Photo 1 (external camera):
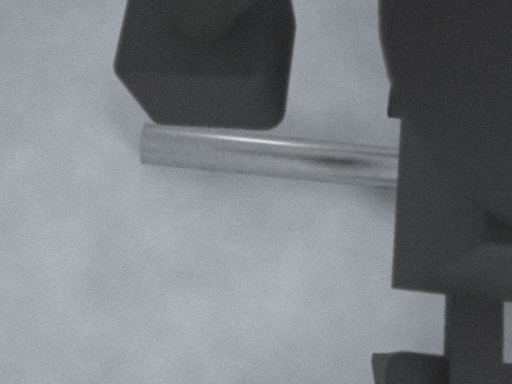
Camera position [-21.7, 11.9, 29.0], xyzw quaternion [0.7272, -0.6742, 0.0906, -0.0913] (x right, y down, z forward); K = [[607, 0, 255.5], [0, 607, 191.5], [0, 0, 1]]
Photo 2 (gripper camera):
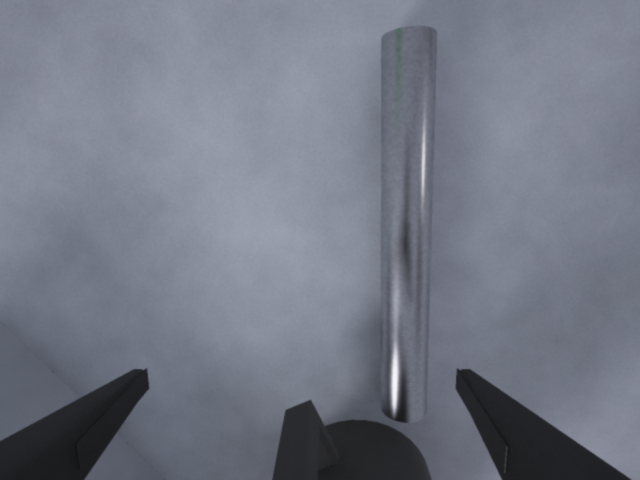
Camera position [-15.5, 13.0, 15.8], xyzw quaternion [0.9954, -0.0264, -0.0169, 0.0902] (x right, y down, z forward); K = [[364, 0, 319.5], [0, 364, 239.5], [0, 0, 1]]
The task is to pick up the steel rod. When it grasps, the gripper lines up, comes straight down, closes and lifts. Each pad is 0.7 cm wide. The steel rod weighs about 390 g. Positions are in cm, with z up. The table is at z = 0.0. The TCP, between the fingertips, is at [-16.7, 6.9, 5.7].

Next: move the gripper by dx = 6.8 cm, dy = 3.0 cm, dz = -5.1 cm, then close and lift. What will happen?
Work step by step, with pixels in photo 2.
Open fingertips: [353, 241] and [579, 238]
Their height above the table: 0.6 cm
Way in: clear.
The fingers overlap it by 1.4 cm from their tips.
Width at the pads: 2.0 cm
Once gripped, the pads press on it head-on.
Weight: about 390 g
Center of mass: [405, 239], 0.1 cm horizontally from the middle of where it's gripped
The pads can hold that.
Answer: It's held firmly, and lifts cleanly.

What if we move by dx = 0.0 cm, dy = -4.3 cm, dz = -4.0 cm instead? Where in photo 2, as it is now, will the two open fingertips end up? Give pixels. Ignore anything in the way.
[207, 416] and [423, 417]

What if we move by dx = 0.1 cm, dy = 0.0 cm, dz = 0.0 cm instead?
[152, 378] and [459, 378]
